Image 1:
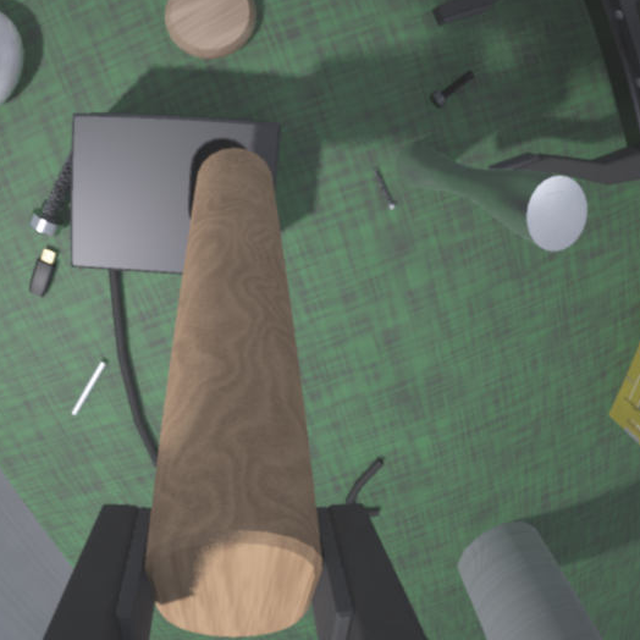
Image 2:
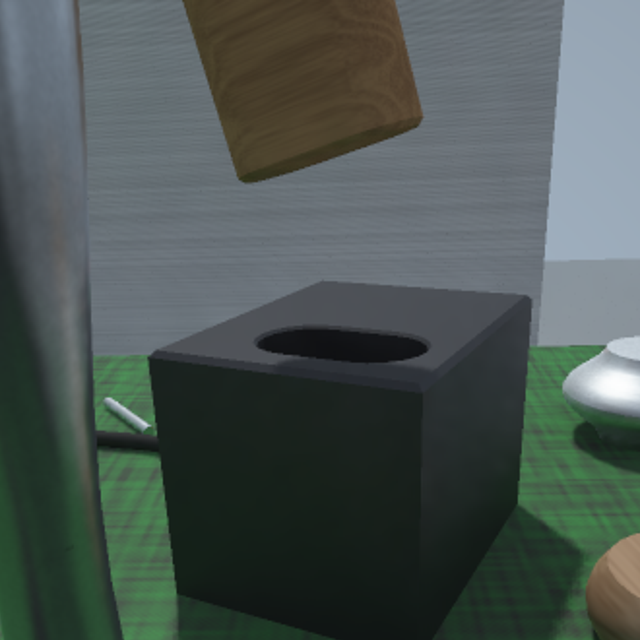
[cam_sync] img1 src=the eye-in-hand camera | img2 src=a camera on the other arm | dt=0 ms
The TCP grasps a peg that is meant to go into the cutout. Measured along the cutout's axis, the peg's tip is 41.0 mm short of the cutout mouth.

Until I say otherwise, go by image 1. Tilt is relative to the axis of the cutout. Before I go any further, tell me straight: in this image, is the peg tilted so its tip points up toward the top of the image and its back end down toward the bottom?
Yes
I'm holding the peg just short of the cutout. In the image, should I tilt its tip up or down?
Down
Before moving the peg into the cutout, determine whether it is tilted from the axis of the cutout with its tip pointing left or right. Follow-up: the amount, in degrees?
0°
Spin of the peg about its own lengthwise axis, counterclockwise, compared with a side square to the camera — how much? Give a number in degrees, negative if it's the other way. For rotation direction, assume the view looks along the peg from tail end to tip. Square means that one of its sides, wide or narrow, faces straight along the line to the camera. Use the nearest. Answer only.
0
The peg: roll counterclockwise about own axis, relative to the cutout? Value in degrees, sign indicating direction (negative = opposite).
4
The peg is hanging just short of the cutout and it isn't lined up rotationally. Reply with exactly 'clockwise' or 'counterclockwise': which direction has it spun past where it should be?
counterclockwise
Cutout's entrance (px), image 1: [221, 188]
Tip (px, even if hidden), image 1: [234, 203]
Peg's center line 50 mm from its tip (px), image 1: [234, 288]
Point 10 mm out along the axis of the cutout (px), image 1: [220, 192]
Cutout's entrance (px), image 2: [340, 342]
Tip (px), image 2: [329, 155]
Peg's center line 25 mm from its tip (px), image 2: [293, 26]
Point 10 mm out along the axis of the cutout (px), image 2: [339, 299]
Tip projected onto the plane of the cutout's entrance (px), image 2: [334, 348]
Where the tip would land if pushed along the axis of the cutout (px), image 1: [233, 187]
